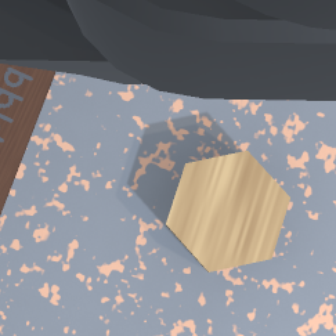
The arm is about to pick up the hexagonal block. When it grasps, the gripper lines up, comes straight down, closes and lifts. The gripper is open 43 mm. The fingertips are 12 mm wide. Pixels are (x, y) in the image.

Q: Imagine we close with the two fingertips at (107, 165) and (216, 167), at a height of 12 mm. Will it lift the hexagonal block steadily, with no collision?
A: No
